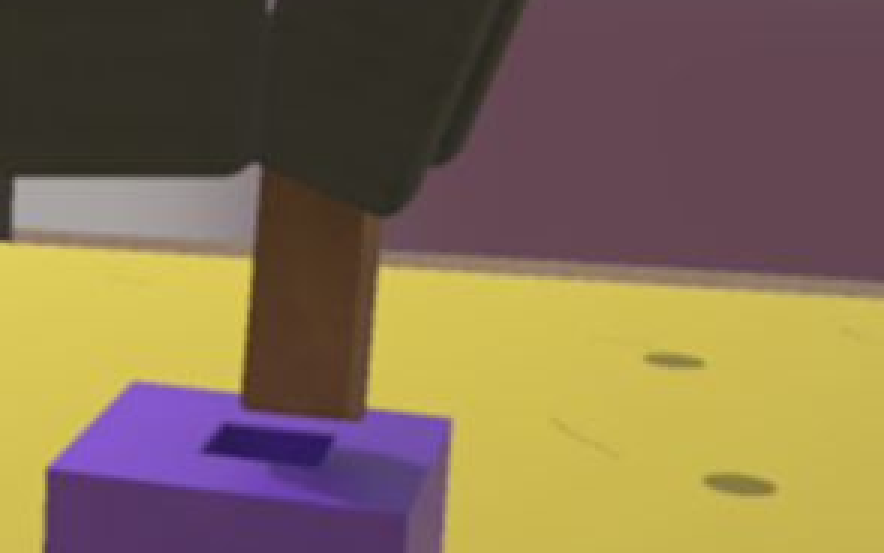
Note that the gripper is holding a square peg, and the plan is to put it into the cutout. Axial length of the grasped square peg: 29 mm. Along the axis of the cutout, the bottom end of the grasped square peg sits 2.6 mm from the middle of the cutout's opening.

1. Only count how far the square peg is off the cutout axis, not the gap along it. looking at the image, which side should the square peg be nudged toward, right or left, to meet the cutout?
left
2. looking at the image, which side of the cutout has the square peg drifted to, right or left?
right
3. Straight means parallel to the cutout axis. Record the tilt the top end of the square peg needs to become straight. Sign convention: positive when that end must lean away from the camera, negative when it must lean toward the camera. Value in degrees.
-16°
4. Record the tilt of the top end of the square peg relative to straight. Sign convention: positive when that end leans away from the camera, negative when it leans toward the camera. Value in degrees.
16°
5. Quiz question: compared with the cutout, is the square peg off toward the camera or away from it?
Toward it
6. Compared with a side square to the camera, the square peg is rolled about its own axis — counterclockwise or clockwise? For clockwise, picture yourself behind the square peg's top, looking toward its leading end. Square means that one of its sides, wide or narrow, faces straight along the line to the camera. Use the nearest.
Clockwise
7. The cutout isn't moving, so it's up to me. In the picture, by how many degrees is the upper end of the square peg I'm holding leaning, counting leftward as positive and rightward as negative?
-2°
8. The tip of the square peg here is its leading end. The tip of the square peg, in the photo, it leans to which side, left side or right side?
left
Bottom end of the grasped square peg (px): (302, 416)
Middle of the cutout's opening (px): (268, 443)
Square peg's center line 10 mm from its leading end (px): (315, 274)
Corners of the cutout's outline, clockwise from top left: (224, 421), (336, 434), (315, 467), (199, 452)
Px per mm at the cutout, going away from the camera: 4.2
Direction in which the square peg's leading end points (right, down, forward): [-0.10, 0.99, -0.05]
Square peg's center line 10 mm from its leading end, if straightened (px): (311, 277)
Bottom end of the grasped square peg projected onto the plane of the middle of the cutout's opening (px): (300, 452)
